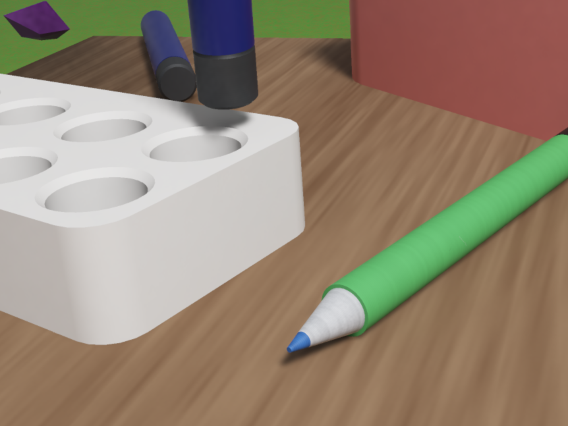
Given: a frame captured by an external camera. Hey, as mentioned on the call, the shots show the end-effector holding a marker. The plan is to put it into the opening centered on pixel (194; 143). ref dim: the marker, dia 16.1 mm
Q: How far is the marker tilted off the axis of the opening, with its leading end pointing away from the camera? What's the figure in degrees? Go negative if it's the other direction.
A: 6.0
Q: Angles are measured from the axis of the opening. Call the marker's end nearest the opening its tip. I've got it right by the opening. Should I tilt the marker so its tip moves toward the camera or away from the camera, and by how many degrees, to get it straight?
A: Tip toward the camera, 6.0°
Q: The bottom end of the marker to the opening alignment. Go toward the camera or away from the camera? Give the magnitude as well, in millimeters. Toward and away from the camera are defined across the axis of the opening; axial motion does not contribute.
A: toward, 10.5 mm
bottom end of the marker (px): (228, 99)
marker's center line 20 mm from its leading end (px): (221, 25)
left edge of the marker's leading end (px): (202, 101)
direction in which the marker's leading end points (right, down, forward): [0.06, 0.86, 0.51]
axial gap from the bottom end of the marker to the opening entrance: 7.7 mm
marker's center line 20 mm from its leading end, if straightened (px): (221, 23)
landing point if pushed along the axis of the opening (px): (231, 126)
